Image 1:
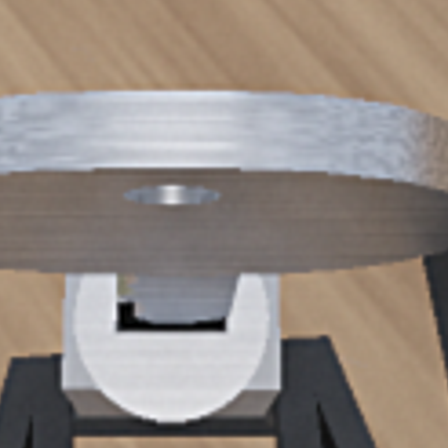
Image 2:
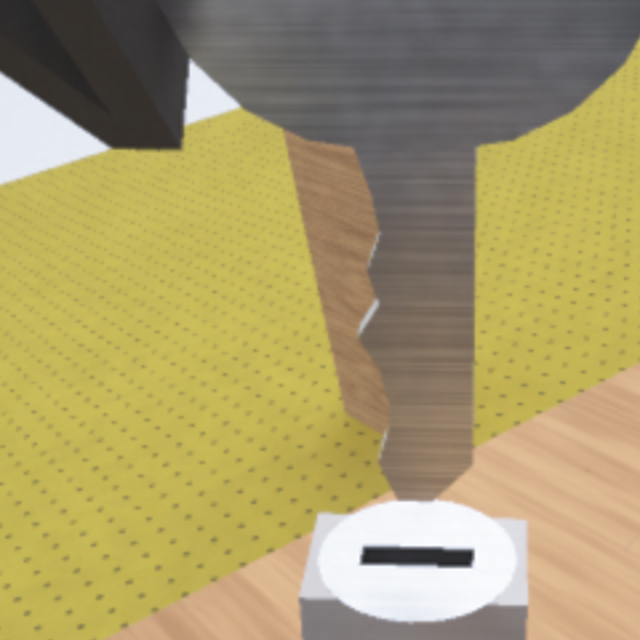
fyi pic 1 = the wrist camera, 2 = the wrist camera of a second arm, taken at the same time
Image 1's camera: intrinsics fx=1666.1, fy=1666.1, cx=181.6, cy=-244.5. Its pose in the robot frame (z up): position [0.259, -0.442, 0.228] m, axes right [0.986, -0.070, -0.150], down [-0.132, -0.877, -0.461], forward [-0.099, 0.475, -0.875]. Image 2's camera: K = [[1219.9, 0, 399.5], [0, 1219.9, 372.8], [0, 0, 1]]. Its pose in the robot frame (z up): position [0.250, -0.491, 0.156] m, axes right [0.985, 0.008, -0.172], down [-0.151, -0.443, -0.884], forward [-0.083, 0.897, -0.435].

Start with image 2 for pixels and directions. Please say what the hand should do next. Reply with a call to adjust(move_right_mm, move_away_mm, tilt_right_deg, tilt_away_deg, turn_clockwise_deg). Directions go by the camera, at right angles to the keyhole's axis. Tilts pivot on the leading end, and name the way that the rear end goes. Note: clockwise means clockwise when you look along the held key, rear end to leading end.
adjust(0.0, 0.0, 0, 0, 0)
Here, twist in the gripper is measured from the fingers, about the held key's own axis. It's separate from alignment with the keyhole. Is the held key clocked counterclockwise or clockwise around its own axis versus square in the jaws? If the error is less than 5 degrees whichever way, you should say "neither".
neither
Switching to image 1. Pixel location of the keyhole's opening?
(171, 316)
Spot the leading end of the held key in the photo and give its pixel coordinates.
(171, 306)
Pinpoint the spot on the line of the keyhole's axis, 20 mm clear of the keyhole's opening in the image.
(171, 273)
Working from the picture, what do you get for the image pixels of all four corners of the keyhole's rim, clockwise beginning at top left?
(116, 300), (227, 300), (227, 333), (115, 333)
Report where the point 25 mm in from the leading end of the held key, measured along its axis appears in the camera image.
(171, 244)
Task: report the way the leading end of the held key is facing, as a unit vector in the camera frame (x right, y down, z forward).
[-0.01, 0.43, 0.90]
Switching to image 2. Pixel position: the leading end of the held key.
(416, 493)
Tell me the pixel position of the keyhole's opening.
(417, 557)
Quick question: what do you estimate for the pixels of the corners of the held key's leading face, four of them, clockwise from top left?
(400, 484), (433, 485), (432, 502), (398, 501)
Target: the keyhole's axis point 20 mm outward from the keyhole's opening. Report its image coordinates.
(412, 294)
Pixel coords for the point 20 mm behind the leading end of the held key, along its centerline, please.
(411, 212)
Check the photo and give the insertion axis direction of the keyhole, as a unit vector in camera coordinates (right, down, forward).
[0.02, 0.87, 0.49]
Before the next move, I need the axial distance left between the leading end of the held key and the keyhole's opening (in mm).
5
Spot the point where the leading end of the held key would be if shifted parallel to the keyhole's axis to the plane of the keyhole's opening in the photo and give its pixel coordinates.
(417, 557)
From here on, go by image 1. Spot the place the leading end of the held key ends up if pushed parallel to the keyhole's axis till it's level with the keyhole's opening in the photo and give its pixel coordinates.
(171, 316)
